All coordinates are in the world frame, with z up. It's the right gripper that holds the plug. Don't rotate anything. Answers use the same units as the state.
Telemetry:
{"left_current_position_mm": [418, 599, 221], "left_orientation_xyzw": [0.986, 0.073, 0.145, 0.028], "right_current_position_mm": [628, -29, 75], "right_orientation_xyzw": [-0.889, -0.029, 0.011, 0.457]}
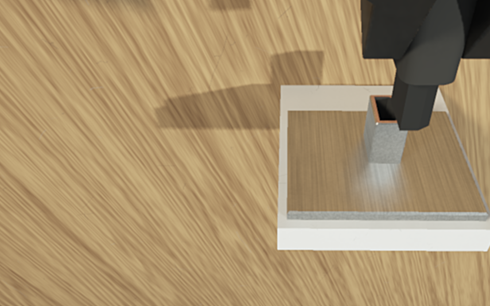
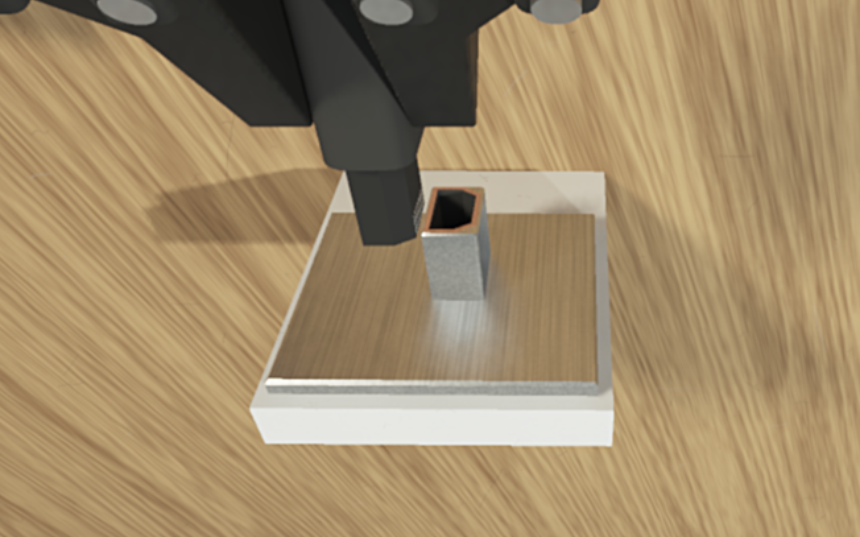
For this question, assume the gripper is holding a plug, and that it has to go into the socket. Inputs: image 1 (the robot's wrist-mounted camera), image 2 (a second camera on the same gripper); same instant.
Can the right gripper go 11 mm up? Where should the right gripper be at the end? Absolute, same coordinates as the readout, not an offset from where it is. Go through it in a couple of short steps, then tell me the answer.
Now at [628, -29, 75]
Move by [0, 0, 11]
x: 628 + 0 = 628
y: -29 + 0 = -29
z: 75 + 11 = 86
Final answer: [628, -29, 86]
